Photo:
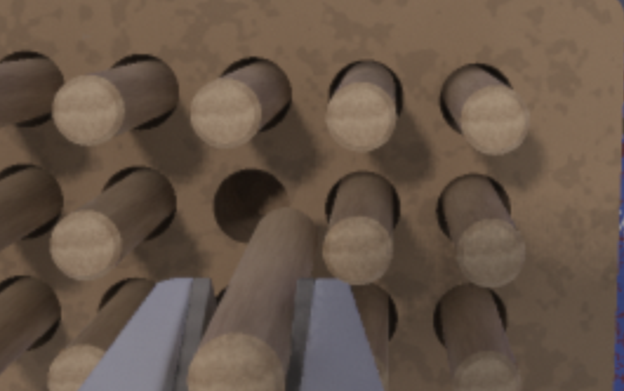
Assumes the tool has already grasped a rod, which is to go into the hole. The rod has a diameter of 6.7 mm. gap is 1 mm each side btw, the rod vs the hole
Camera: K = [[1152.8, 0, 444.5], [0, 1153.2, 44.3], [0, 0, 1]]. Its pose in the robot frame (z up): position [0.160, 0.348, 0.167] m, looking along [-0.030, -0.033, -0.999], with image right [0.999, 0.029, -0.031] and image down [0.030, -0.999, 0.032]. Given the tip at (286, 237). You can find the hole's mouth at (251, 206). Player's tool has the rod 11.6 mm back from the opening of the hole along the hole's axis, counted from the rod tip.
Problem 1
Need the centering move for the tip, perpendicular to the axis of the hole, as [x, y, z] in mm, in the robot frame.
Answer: [-5.1, 1.2, 0.4]
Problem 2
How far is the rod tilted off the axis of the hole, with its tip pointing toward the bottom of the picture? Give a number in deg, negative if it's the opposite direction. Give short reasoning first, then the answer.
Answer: Tip at (286, 237)
30 mm back along its center line: (254, 327)
If it were straight, that would be at (253, 313)
The difference has a component of 14.5 px toward the bottom of the picture
At about 12.41 px/mm, that's 14.5 / 12.41 = 1.2 mm
Its rear end leans asin(1.2 / 30) = 2° that way, so its tip points toward the top of the picture
Answer: -2
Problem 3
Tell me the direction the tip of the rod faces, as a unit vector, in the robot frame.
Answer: [-0.08, 0.04, -1.00]
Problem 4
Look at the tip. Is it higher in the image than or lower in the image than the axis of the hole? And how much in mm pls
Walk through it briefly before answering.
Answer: Tip at (286, 237), hole at (251, 206)
Gap along the axis ≈ 11.6 mm
Pushed straight in, it lands at (295, 217)
Its miss has a component of 11.6 px toward the bottom of the picture
Scale that way ≈ 8.59 px/mm
Offset = 11.6 / 8.59 = 1.4 mm
Answer: Lower, 1.4 mm
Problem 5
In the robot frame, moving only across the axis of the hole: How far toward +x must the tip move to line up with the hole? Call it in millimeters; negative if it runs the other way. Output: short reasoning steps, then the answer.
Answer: Move to the right ≈ -5.1 mm, along [1.00, 0.03, -0.08]
Move toward the bottom of the picture ≈ -1.4 mm, along [0.03, -1.00, 0.00]
x: -5.1 × 1.0 + -1.4 × 0.03 = -5.1 mm
Answer: -5.1
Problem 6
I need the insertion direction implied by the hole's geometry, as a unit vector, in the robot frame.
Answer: [-0.08, 0.00, -1.00]
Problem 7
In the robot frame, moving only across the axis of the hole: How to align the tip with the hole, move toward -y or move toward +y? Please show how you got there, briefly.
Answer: Move to the right ≈ -5.1 mm, along [1.00, 0.03, -0.08]
Move toward the bottom of the picture ≈ -1.4 mm, along [0.03, -1.00, 0.00]
y: -5.1 × 0.03 + -1.4 × -1.0 = 1.2 mm
Answer: +y
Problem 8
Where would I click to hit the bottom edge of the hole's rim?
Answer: (251, 243)
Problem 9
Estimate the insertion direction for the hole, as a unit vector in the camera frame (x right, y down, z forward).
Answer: [-0.05, -0.03, 1.00]
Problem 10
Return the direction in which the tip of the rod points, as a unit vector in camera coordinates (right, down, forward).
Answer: [-0.05, -0.07, 1.00]
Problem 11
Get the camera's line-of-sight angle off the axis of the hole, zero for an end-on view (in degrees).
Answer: 12 deg
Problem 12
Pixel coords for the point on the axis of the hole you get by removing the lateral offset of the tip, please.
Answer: (238, 225)
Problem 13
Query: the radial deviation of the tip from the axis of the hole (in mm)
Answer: 5.3 mm
